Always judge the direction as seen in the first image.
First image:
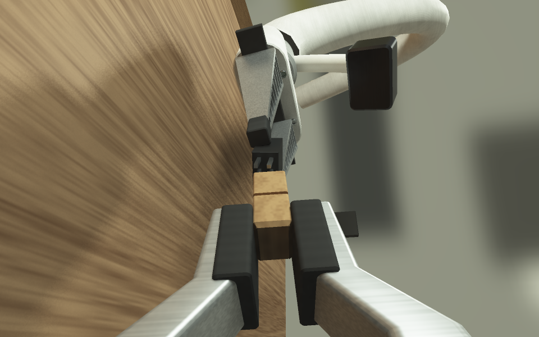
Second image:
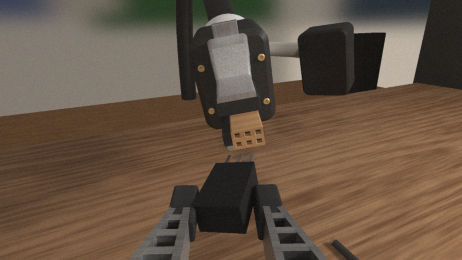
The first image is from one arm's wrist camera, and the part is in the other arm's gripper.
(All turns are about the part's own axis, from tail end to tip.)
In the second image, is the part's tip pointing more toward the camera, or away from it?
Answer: away
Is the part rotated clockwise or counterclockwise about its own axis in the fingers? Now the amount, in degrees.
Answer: 12° clockwise
